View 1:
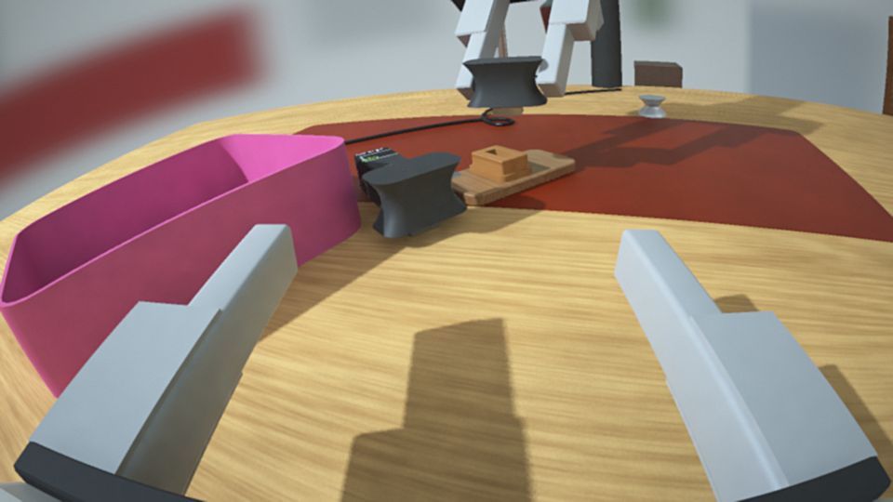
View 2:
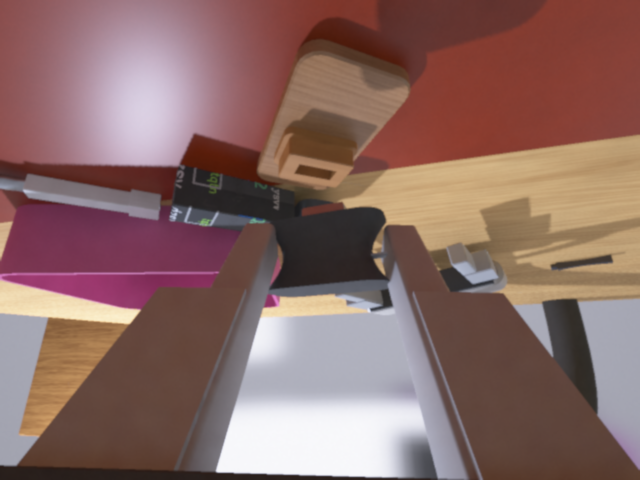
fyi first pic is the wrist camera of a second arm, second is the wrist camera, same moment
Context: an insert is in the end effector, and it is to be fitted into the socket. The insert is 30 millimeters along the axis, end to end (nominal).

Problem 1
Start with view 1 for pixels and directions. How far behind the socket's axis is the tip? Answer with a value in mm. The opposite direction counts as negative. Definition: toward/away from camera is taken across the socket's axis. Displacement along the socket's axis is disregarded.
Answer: 5.3

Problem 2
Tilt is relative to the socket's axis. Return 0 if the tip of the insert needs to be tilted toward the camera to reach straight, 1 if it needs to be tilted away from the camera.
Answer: 0

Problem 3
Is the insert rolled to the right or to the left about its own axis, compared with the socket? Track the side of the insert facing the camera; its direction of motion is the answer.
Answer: right

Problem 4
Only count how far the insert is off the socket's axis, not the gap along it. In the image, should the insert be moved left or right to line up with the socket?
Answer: Left

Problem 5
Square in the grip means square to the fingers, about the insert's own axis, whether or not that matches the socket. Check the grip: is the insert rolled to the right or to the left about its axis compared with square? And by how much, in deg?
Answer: right, 17°
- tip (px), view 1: (508, 114)
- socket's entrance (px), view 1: (499, 152)
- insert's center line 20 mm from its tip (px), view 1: (505, 78)
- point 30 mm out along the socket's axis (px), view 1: (494, 99)
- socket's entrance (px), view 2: (315, 172)
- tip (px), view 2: (325, 208)
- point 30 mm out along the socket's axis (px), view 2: (316, 240)
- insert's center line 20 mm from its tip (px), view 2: (327, 260)
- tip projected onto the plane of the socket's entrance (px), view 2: (323, 161)
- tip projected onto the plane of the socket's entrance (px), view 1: (511, 149)

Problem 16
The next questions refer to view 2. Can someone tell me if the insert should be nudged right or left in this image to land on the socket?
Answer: It should be nudged left.

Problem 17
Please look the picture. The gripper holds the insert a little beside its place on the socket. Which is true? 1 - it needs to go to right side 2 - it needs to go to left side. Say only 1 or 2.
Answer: 2
